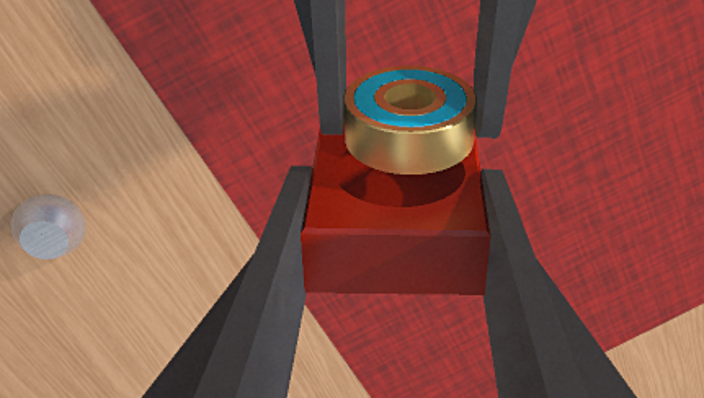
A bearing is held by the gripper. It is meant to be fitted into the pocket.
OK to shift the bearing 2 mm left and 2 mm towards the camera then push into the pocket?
Not yet. Swing the bearing's back end 3 degrees away from the camera, pivoting on its leading end. Then make that move, and guide it straight in.

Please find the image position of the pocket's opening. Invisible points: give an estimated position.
(399, 169)

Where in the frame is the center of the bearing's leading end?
(409, 137)

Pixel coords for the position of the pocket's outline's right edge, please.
(465, 171)

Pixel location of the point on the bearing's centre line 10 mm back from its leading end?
(410, 96)

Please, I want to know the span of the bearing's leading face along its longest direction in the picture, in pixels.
129

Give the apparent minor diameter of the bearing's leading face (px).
70

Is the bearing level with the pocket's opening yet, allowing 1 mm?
No

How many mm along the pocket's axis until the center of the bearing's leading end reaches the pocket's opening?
7 mm

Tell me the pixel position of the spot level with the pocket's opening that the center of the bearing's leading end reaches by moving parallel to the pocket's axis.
(409, 164)

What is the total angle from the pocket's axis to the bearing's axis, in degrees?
4
